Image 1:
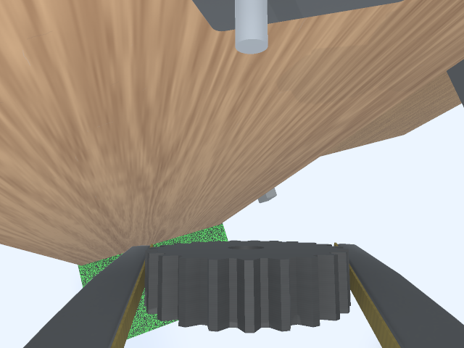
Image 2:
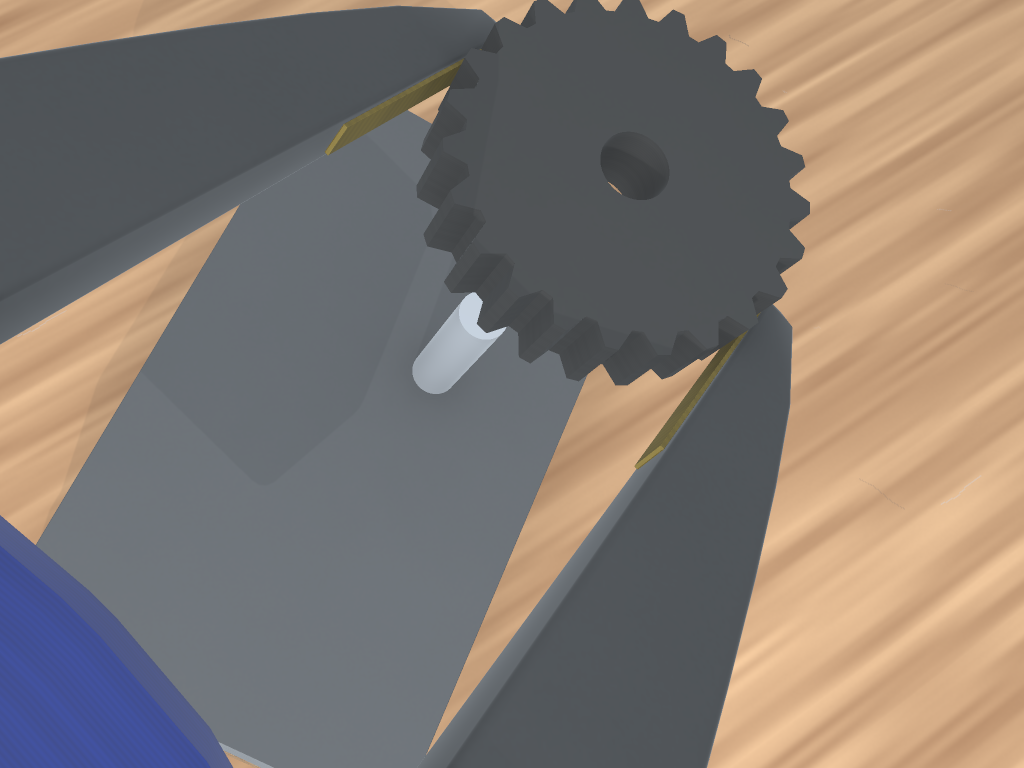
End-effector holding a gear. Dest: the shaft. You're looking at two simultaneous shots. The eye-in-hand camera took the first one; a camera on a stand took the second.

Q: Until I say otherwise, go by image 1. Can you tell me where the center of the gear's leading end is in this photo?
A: (245, 247)

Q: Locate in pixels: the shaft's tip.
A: (251, 46)

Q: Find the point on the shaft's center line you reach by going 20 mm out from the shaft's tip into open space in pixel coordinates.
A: (252, 112)

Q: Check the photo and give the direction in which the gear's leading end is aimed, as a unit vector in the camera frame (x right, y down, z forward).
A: [-0.01, -0.99, 0.11]

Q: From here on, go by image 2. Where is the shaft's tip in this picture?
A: (483, 315)

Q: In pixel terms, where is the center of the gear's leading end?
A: (596, 208)

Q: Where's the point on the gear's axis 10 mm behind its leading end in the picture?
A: (624, 177)

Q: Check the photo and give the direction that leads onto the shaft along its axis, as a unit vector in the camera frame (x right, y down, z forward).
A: [-0.31, 0.29, 0.91]

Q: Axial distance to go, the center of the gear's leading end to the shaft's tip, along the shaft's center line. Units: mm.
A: 58.1 mm

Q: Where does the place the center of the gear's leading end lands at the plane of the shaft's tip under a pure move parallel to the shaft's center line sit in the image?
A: (478, 339)

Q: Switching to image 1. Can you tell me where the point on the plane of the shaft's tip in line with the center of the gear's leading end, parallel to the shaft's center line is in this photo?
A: (243, 39)

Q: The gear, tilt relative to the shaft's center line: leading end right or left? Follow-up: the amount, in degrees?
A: 0 degrees

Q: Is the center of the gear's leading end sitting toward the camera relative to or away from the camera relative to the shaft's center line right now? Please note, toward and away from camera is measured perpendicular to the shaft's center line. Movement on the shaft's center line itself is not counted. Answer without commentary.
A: Toward

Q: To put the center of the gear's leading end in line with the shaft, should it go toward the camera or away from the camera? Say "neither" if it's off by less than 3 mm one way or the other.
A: Away

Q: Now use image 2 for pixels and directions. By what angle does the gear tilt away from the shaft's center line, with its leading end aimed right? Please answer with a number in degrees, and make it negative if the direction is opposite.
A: 0
